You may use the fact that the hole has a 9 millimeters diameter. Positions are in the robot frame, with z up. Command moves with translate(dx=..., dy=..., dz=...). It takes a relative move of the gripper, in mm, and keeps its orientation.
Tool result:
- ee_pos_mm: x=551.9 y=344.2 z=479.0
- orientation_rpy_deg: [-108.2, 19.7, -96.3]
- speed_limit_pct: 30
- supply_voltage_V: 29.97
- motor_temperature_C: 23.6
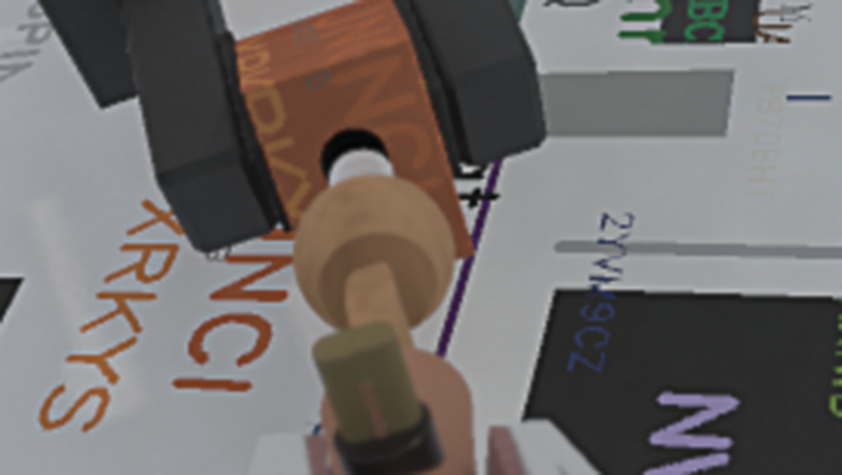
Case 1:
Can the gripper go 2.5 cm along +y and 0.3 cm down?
translate(dx=0.0, dy=25.0, dz=-3.0)

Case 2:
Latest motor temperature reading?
23.6 C
